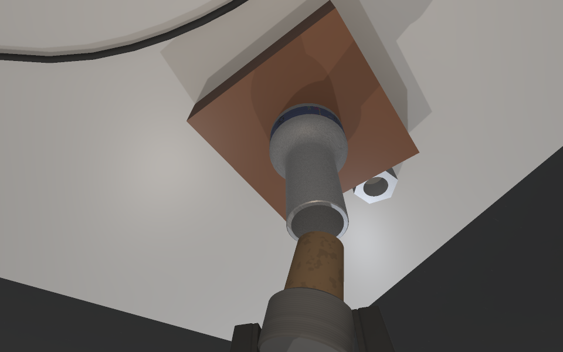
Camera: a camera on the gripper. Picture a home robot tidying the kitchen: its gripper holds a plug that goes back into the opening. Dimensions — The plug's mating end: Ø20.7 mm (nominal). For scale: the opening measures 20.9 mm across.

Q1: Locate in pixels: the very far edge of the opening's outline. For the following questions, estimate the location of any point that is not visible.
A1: [319, 243]
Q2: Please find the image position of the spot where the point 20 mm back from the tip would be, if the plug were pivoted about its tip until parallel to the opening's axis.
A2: [325, 290]
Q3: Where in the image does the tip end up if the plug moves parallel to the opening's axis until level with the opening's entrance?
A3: [319, 237]
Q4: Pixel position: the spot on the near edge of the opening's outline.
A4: [315, 205]
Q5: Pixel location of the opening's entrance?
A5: [317, 225]
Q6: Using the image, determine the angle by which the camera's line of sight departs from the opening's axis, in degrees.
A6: 45
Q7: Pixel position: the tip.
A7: [320, 247]
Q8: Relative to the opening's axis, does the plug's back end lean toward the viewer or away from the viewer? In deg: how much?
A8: 1° away
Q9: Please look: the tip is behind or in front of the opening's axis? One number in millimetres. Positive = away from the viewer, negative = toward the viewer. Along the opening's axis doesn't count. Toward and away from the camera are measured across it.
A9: 7.0
